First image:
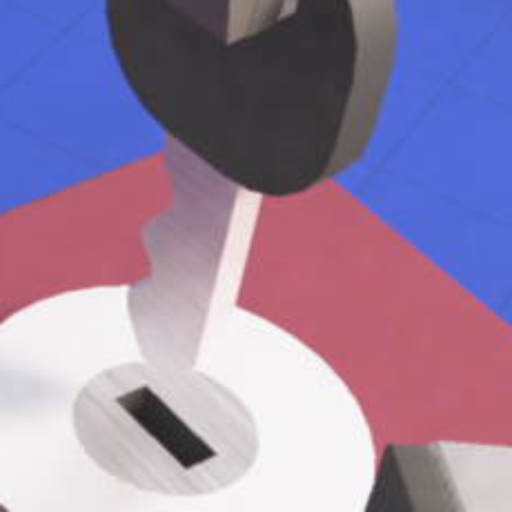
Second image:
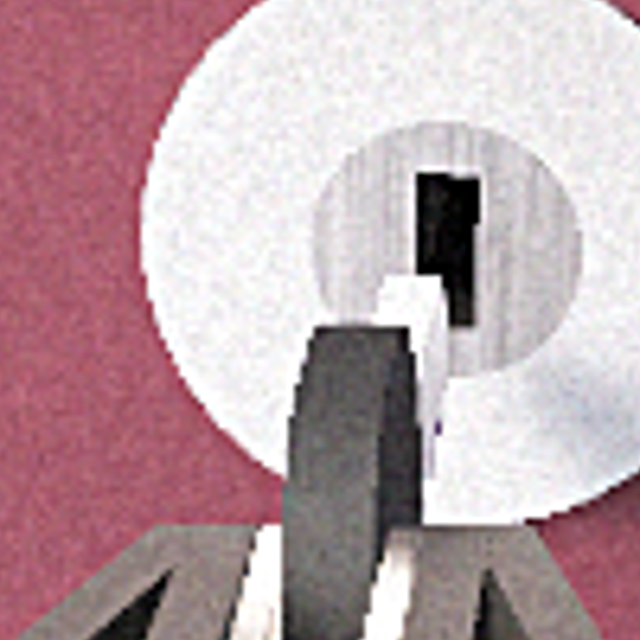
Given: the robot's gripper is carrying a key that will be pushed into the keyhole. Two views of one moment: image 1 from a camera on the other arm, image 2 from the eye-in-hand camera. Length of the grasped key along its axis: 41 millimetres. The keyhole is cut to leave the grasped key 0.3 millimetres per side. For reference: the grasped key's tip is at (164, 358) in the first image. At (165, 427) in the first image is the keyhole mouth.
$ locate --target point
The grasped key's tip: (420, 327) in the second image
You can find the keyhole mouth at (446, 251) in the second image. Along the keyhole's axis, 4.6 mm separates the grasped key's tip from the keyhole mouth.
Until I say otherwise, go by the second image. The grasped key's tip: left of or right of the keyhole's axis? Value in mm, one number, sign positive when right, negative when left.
-0.4

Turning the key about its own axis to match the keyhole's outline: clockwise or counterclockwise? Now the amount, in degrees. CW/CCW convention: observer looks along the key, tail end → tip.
clockwise, 3 deg

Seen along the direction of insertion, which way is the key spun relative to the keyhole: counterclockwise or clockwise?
It's spun counterclockwise.
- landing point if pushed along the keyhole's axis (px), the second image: (428, 293)

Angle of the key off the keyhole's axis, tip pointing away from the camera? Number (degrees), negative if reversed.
0
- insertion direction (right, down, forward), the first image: [-0.06, 0.78, 0.62]

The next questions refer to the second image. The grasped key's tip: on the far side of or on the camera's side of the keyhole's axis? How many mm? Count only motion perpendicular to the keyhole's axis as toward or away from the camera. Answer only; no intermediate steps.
far side, 2.4 mm

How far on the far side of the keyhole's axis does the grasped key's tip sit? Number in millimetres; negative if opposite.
2.4
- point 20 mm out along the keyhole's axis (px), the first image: (214, 220)
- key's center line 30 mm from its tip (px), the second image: (361, 589)
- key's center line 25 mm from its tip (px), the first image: (227, 87)
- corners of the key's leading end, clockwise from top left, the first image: (140, 355), (166, 342), (188, 361), (162, 374)
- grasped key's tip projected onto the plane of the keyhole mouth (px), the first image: (154, 403)
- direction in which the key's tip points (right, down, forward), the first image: [-0.06, 0.78, 0.62]
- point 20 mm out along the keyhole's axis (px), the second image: (412, 405)

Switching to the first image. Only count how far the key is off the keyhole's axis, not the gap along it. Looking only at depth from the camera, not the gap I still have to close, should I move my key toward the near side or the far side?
Toward the near side.

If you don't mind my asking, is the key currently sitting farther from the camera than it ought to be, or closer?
farther
